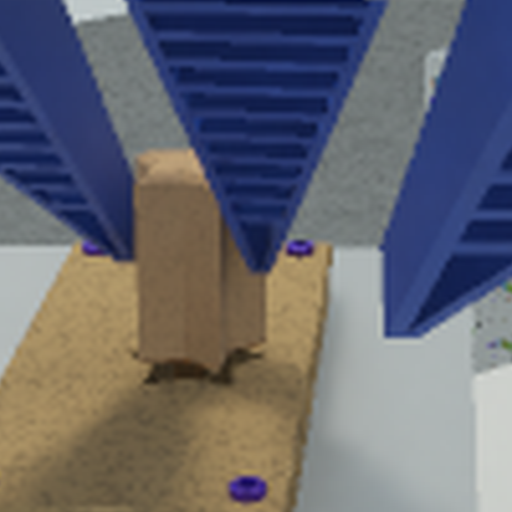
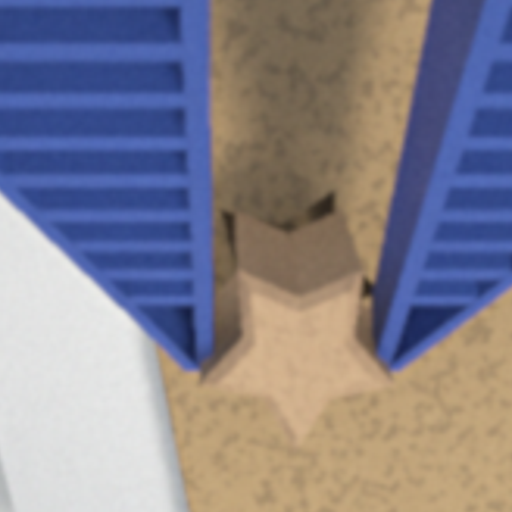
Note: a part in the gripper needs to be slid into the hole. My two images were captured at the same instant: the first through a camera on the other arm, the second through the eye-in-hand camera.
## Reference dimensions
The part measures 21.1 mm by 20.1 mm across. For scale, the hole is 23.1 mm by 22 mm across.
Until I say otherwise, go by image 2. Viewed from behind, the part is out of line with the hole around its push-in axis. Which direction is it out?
Clockwise
